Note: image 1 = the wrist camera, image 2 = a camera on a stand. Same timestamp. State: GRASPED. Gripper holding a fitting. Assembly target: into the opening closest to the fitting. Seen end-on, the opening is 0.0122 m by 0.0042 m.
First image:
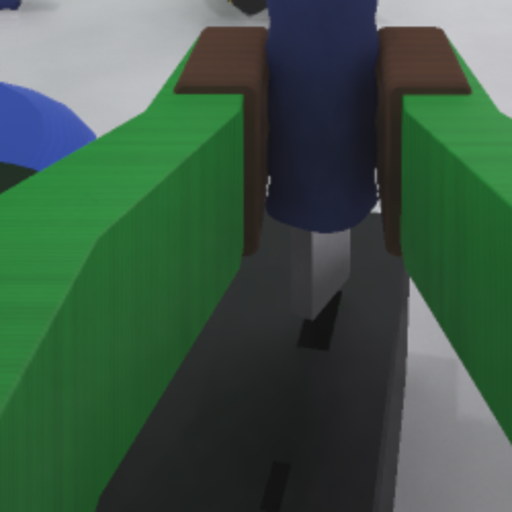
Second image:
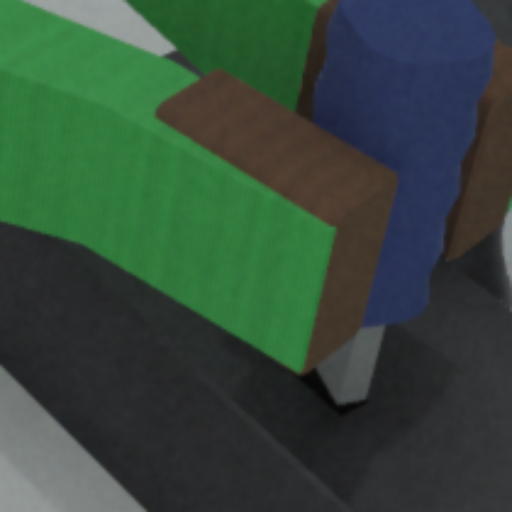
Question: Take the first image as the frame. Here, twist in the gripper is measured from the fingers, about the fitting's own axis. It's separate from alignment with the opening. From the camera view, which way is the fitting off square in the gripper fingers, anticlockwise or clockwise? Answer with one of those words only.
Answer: clockwise
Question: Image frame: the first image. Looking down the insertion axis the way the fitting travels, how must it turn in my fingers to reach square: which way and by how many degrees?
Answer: Counterclockwise, 29 degrees
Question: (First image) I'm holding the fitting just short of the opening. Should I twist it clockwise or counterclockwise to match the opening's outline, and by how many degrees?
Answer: Counterclockwise, 19 degrees.
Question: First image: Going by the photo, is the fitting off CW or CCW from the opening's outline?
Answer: It's off 19° CW.
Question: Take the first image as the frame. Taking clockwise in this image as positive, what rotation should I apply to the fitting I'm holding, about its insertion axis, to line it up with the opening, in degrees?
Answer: -19°
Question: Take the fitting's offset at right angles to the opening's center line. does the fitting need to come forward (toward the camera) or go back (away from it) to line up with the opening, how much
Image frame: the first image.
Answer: forward, 2 mm
